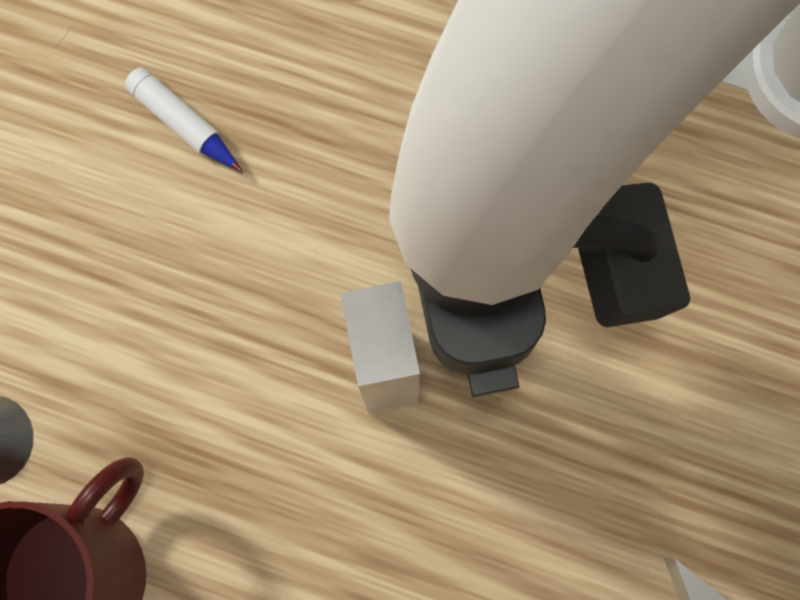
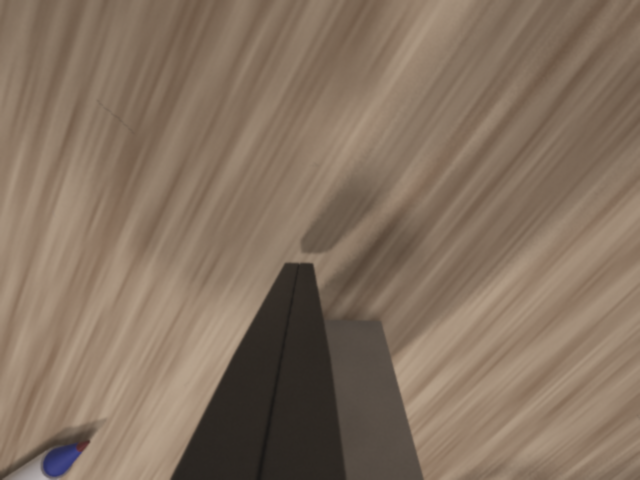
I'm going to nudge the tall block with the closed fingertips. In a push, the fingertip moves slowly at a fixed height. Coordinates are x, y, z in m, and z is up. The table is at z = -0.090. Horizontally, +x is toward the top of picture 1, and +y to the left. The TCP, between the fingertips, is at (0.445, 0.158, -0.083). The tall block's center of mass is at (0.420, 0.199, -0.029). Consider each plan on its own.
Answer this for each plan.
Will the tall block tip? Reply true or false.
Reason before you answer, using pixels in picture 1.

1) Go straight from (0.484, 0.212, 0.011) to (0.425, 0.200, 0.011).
Center of mass: (383, 353)
Path: (355, 213) to (378, 330)
The push is 0.101 m up, and the edge of the base is 0.022 m past the center of mass.
Tipping takes table friction over about 0.2, and most tables have more.
Answer: true

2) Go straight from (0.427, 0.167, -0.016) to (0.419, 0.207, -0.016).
Center of mass: (383, 353)
Path: (445, 336) to (365, 352)
The push is 0.074 m up, and the edge of the base is 0.014 m past the center of mass.
Tipping takes table friction over about 0.2, and most tables have more.
Answer: true
